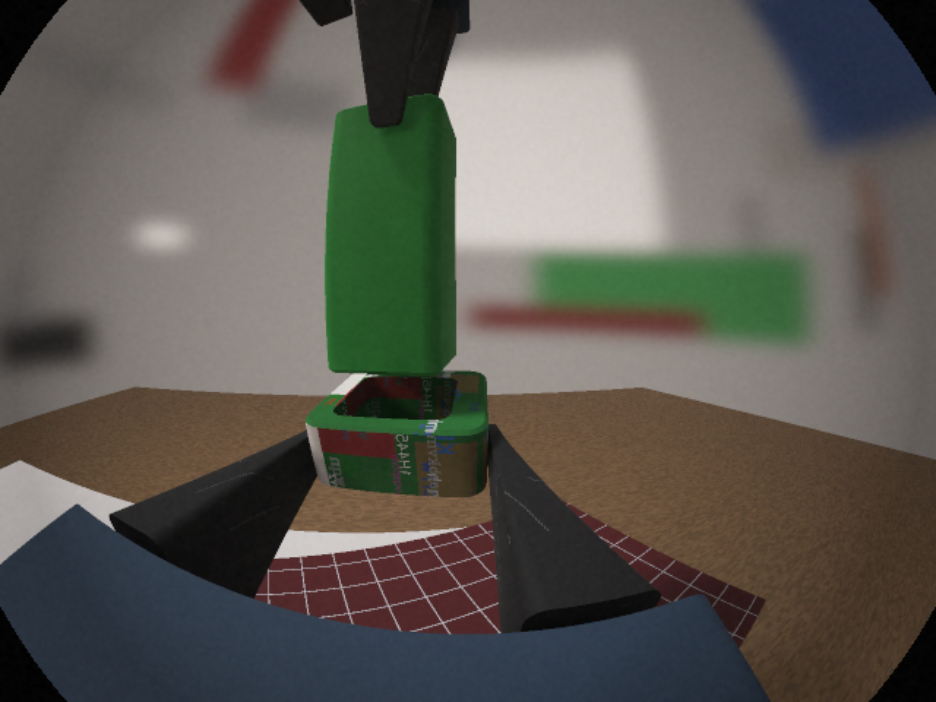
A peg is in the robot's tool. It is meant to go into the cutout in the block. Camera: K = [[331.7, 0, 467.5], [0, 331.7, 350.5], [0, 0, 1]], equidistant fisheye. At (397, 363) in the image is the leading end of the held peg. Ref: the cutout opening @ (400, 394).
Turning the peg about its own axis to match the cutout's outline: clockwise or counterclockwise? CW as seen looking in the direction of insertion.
Counterclockwise
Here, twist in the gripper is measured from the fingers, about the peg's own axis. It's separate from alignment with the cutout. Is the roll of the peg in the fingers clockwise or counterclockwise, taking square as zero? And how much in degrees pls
Clockwise, 4 degrees
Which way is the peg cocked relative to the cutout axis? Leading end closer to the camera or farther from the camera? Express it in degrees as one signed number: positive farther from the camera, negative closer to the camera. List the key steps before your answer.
If it were straight, the peg would be seen about 74° from end-on
It's seen about 79° from end-on
Its tail end leans 79 - 74 = 5° farther from the camera, so its leading end points closer to the camera
=> -5
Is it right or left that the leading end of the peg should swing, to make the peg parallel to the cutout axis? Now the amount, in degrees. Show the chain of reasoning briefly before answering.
Leading end at (397, 363)
50 mm back along its center line: (395, 225)
If it were straight, that would be at (392, 222)
The difference has a component of 2.8 px right
At about 2.84 px/mm, that's 2.8 / 2.84 = 1.0 mm
Its tail end leans asin(1.0 / 50) = 1° that way, so its leading end points left
=> Right, 1 degree
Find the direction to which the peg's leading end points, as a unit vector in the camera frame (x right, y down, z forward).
[0.00, 0.99, 0.15]
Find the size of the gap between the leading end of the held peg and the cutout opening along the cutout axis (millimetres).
10.7 mm
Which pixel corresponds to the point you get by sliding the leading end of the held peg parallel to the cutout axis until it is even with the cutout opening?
(399, 391)
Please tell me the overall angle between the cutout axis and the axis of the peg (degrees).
6 degrees
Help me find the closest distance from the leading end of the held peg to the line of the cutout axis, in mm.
3.8 mm
